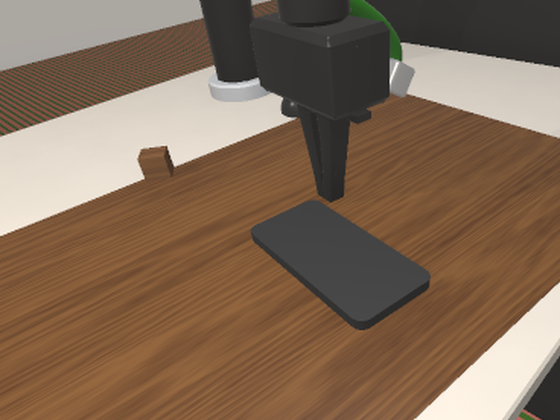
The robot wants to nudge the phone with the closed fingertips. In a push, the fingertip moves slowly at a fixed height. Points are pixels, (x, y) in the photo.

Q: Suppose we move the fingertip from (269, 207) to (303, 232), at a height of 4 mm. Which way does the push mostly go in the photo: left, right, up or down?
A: right

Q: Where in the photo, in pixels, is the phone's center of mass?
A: (333, 254)

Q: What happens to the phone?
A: It slides along with almost no turn.
